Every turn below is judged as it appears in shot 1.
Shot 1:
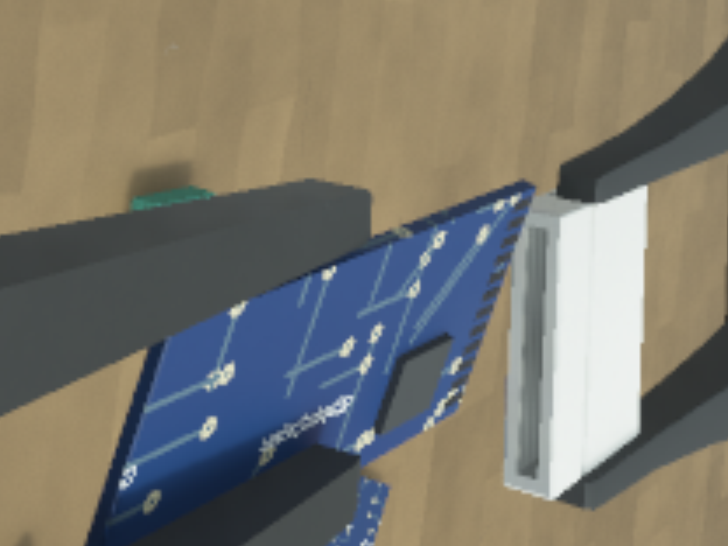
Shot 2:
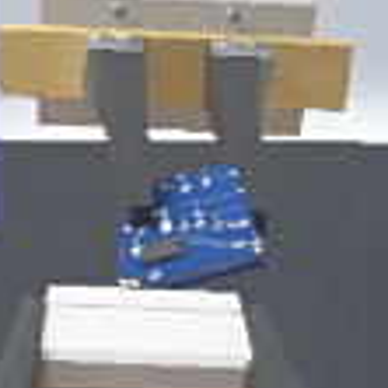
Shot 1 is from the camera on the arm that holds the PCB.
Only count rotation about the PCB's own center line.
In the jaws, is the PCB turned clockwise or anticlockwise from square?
Clockwise

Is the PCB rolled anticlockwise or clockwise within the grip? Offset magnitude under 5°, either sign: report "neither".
Clockwise

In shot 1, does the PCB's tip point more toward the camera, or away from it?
Away
